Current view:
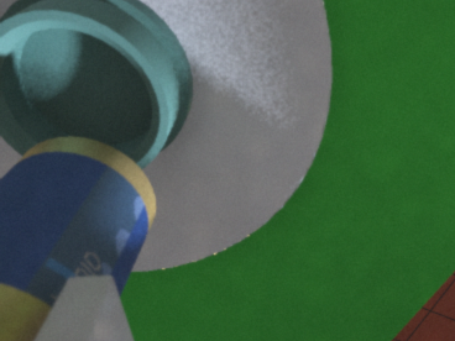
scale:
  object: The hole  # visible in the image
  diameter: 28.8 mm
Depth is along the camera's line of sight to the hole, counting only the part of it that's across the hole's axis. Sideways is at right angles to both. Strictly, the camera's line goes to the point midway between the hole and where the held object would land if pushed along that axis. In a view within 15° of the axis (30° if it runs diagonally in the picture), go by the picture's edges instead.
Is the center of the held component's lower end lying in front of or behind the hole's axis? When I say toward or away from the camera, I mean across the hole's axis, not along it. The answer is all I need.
behind
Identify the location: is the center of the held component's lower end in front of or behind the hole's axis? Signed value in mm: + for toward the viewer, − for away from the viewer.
-11.6
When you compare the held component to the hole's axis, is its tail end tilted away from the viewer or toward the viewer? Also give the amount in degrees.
0°
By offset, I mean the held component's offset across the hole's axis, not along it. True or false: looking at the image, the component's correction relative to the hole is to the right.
False
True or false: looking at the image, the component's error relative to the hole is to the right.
True
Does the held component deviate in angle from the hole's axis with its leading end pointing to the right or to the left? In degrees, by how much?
right, 1°
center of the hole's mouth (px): (75, 103)
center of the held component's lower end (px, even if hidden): (90, 192)
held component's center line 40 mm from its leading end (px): (6, 318)
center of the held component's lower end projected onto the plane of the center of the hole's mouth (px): (101, 175)
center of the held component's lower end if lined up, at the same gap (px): (62, 117)
